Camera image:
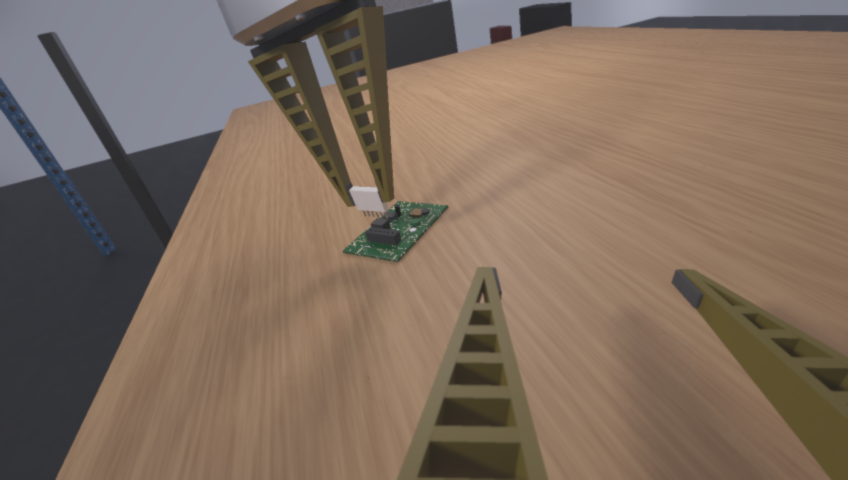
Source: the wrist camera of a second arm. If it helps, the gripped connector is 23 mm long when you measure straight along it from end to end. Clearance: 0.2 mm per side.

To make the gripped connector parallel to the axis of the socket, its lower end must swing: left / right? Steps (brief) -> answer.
Lower end at (376, 216)
20 mm back along its center line: (366, 192)
If it were straight, that would be at (368, 189)
The difference has a component of 3.0 px left
At about 1.57 px/mm, that's 3.0 / 1.57 = 1.9 mm
Its top leans asin(1.9 / 20) = 5° that way, so its lower end points right
Answer: Left

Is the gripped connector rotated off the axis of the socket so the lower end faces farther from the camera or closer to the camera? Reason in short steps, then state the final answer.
Lower end at (376, 216)
20 mm back along its center line: (366, 192)
If it were straight, that would be at (368, 189)
The difference has a component of 1.3 px closer to the camera
At about 0.6 px/mm, that's 1.3 / 0.6 = 2.2 mm
Its top leans asin(2.2 / 20) = 6° that way, so its lower end points farther from the camera
Answer: Farther

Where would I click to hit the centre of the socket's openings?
(381, 231)

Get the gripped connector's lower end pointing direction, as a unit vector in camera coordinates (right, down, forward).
[0.25, 0.76, 0.60]

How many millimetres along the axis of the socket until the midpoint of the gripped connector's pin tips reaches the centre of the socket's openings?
10.3 mm

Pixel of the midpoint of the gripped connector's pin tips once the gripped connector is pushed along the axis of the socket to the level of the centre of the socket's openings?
(379, 229)
